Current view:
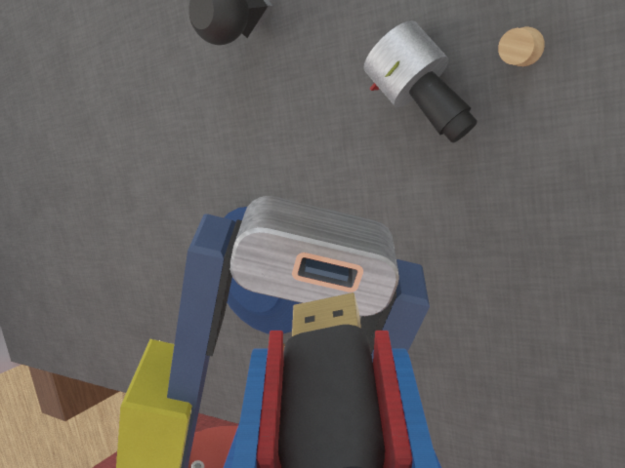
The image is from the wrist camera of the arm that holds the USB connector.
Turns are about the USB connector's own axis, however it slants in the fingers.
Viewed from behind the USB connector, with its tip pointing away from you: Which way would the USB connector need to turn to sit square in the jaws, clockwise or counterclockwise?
clockwise
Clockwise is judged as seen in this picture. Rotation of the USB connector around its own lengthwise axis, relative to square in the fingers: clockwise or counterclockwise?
counterclockwise
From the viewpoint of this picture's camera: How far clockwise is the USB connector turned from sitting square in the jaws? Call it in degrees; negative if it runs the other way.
-14.7
